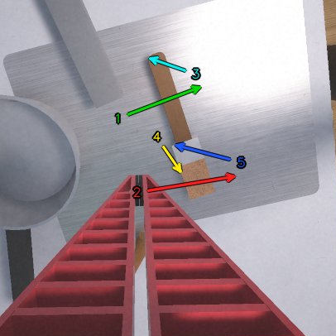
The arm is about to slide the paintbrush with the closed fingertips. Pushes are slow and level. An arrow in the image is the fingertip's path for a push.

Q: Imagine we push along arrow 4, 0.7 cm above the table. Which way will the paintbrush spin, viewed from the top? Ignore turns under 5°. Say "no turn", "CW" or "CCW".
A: no turn
